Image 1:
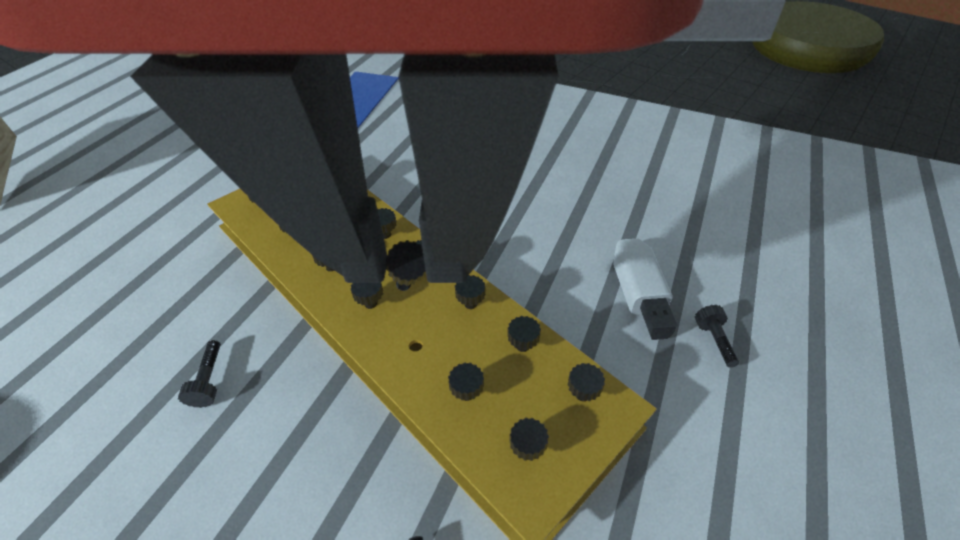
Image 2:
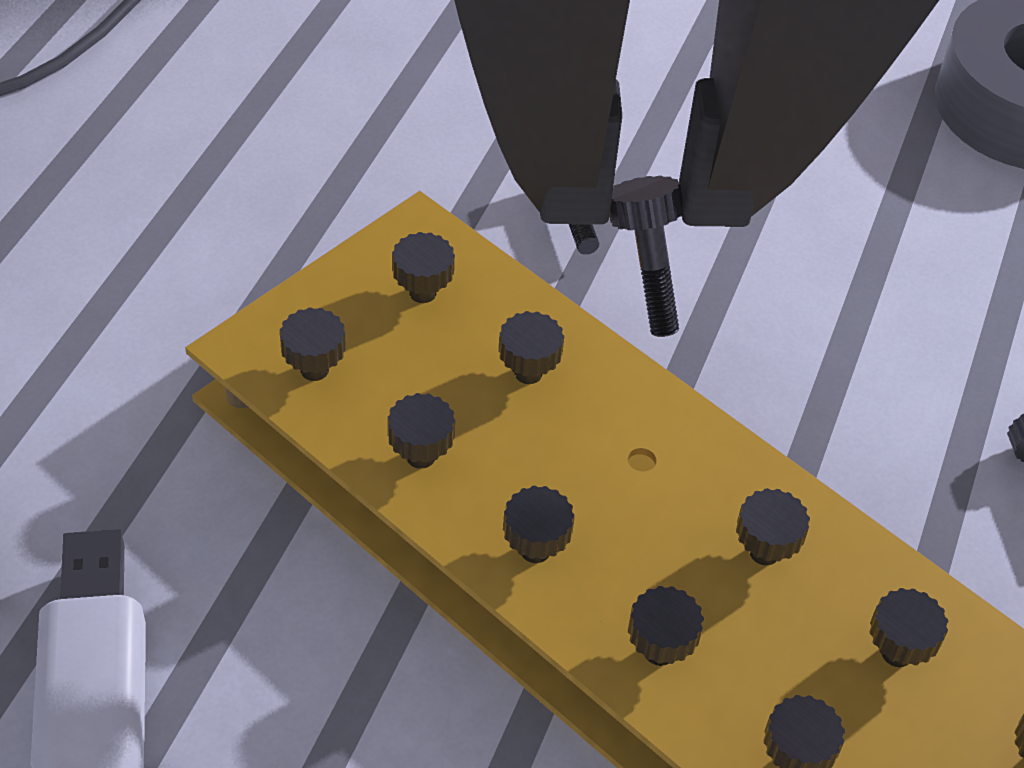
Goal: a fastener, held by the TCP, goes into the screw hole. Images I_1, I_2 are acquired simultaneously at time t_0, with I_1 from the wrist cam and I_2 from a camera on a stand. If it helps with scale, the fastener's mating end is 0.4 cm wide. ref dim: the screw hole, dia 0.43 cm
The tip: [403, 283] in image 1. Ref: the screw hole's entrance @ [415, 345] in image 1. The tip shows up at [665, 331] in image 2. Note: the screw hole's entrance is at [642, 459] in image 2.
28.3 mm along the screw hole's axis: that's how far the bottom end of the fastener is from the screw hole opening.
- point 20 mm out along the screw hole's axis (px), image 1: [407, 303]
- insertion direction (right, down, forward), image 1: [0.00, 0.67, 0.74]
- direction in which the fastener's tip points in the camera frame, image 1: [-0.21, 0.28, 0.94]
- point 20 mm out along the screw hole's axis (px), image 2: [657, 371]
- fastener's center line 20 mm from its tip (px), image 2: [643, 190]
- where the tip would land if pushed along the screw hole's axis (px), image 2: [641, 459]
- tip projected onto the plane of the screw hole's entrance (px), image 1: [415, 345]
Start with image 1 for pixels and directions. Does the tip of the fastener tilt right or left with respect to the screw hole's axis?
left
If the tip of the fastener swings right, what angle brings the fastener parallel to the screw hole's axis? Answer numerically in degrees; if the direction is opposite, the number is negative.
+5
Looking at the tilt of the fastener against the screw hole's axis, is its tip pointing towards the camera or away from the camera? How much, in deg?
away, 28 degrees
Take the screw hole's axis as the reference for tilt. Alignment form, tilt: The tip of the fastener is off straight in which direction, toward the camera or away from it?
The tip is off straight by 28° away from the camera.
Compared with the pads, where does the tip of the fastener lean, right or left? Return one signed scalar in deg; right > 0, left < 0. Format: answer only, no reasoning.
-12
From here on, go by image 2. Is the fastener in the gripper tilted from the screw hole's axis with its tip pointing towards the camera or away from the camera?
towards
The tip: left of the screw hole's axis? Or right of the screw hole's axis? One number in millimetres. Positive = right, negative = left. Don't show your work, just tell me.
0
